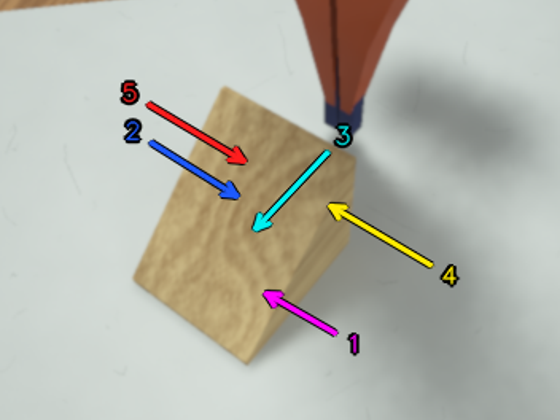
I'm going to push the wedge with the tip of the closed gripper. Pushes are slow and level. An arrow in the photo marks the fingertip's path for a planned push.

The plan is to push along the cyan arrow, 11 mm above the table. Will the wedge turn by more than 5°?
No.
